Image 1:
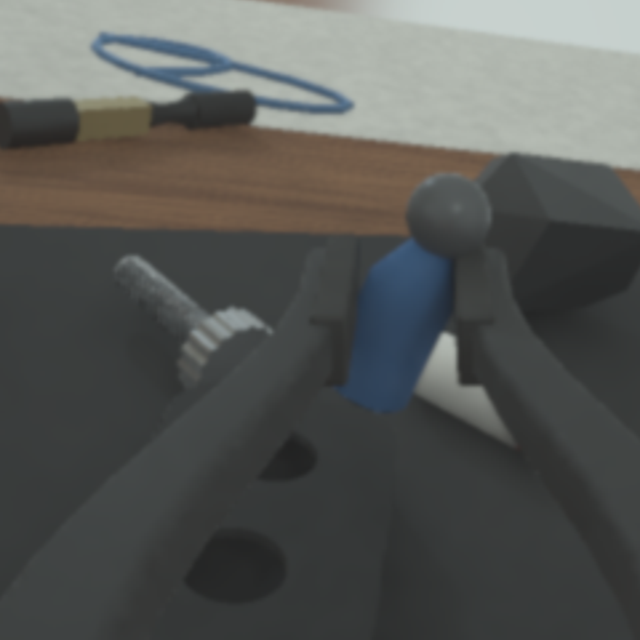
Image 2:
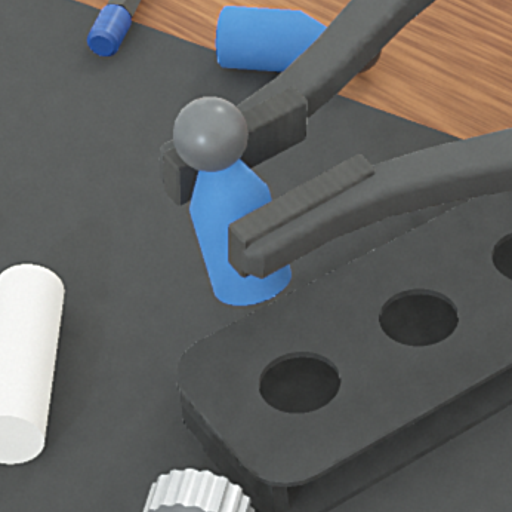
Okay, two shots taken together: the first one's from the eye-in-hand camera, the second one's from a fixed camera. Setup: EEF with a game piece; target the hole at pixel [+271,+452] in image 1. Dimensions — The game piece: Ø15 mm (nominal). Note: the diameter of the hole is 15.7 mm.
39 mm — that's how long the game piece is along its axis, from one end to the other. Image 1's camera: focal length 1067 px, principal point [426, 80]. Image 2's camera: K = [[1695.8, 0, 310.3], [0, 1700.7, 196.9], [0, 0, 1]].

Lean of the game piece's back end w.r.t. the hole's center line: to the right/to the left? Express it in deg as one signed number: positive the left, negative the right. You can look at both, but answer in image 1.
-14
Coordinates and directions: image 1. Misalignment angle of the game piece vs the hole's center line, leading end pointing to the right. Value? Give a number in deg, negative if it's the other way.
-14
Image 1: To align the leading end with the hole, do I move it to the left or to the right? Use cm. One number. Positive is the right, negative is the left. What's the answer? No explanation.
-1.36
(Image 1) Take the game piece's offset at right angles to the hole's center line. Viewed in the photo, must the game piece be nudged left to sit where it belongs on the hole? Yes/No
Yes
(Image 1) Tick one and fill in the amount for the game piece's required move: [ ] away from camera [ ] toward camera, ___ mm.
Away from camera, 0.7 mm
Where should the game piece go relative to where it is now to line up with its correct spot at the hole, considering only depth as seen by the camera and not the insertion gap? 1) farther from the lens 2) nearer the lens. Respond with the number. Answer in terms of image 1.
1
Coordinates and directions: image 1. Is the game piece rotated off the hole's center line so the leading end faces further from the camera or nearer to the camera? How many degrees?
0 deg
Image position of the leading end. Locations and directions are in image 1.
[365, 385]
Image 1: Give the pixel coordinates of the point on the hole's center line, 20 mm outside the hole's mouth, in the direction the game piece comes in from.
[288, 346]
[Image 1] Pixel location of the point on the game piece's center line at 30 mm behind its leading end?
[441, 229]
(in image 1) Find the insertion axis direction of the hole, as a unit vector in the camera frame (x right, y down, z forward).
[-0.17, 0.96, 0.23]
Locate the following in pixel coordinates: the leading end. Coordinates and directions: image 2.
[253, 283]
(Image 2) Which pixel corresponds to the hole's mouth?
[299, 382]
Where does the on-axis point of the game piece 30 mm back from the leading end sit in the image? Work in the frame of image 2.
[214, 147]
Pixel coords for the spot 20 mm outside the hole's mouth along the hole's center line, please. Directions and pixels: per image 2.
[291, 307]
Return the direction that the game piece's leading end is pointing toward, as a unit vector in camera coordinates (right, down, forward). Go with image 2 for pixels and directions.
[0.22, 0.84, 0.49]
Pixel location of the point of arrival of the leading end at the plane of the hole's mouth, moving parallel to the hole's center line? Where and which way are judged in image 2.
[260, 340]
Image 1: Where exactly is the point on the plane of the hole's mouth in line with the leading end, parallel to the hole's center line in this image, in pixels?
[350, 467]
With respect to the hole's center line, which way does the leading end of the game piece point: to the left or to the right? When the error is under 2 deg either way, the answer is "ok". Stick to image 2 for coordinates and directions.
right
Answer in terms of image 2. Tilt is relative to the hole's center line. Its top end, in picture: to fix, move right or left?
right
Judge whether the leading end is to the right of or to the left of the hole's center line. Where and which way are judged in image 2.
left
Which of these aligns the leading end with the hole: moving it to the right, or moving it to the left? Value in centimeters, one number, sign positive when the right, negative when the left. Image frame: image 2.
0.65
